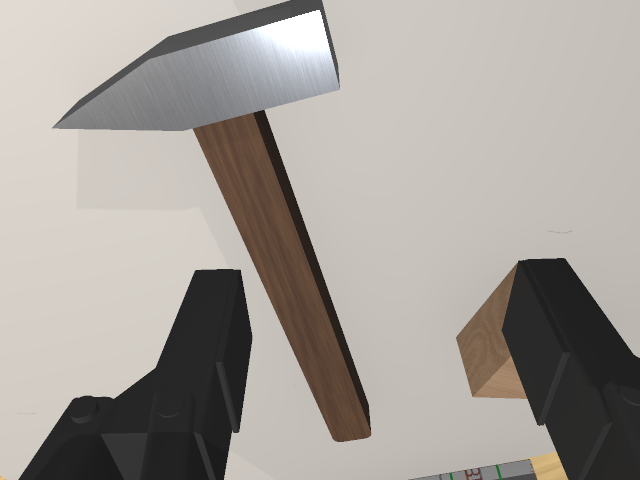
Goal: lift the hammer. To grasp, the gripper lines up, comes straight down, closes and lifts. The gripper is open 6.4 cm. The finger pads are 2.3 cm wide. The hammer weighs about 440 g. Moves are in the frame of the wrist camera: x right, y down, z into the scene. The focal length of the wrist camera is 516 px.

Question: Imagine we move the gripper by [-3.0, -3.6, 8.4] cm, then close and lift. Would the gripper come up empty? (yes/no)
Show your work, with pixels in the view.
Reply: Open fingertips: [203, 191] and [360, 185]
Their height above the table: 0.9 cm
Way in: clear.
The fingers overlap it by 1.0 cm from their tips.
Width at the pads: 3.1 cm
Once gripped, the pads press on it head-on.
Weight: about 440 g
Center of mass: [232, 108], 3.6 cm horizontally from the middle of where it's gripped
The pads can hold that.
Answer: no

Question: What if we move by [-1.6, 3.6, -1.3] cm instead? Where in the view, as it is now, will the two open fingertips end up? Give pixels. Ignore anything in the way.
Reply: [166, 475] and [455, 469]

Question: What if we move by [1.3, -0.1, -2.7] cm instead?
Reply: [292, 319] and [627, 309]

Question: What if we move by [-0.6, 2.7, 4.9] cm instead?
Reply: [250, 365] and [438, 360]

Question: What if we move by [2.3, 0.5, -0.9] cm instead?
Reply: [343, 332] and [626, 323]

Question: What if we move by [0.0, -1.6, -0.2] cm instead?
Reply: [245, 238] and [512, 229]

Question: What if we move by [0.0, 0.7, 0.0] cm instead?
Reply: [247, 334] and [509, 326]

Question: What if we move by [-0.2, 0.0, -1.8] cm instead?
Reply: [225, 315] and [531, 306]
